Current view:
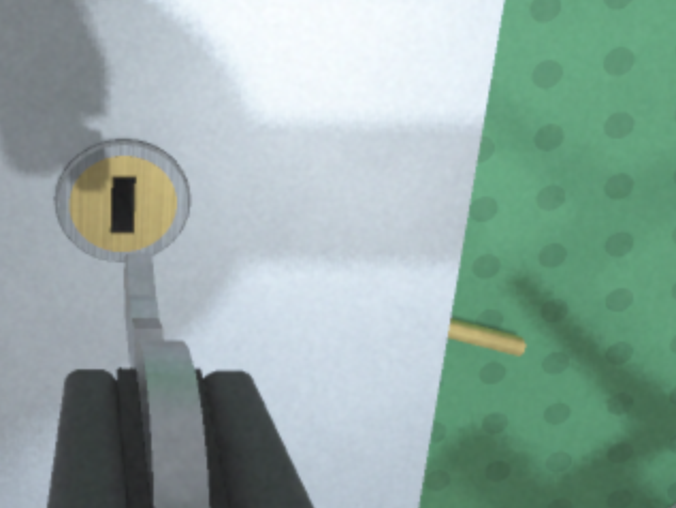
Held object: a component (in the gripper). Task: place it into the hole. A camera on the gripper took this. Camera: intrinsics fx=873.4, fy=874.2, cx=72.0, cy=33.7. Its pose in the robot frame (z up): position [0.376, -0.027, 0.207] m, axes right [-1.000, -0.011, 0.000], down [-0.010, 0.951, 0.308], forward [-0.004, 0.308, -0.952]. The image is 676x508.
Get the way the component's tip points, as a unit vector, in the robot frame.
[0.00, -0.01, -1.00]
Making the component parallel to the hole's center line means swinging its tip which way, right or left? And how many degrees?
0°
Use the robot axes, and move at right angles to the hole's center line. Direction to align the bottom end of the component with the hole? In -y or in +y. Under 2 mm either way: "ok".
ok
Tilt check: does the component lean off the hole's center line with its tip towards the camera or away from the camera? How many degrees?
0°
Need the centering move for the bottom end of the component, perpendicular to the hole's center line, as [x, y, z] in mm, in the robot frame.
[0.7, 0.1, 0.0]
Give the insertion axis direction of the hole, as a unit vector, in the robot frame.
[0.00, 0.00, -1.00]
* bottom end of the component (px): (136, 267)
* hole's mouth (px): (123, 204)
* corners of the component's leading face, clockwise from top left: (124, 258), (148, 258), (148, 276), (123, 276)
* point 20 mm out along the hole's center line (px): (133, 296)
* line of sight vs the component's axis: 34°
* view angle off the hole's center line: 29°
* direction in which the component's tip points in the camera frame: [0.00, -0.31, 0.95]
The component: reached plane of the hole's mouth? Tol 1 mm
no
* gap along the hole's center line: 15 mm
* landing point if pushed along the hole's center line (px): (128, 204)
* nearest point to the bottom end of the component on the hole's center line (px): (130, 268)
